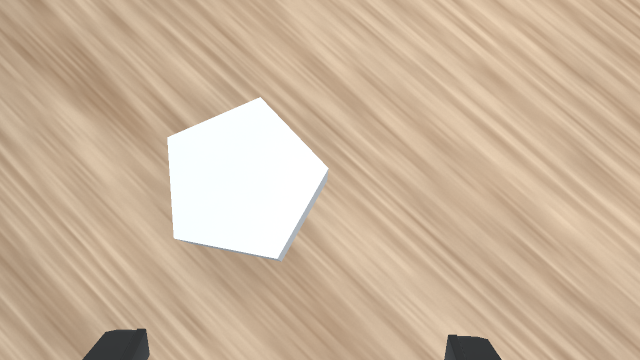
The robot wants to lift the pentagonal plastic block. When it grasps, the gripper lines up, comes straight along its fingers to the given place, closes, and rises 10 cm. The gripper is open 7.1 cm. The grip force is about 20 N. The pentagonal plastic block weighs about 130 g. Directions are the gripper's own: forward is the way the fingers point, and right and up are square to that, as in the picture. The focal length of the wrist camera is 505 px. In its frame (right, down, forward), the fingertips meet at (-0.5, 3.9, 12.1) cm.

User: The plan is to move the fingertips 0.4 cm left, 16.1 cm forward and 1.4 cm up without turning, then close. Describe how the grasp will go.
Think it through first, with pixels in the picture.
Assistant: Open fingertips: (236, 104) and (372, 107)
Their height above the table: 3.0 cm
Way in: a finger hits the pentagonal plastic block at (232, 112).
Answer: A finger hits the pentagonal plastic block on the way in.
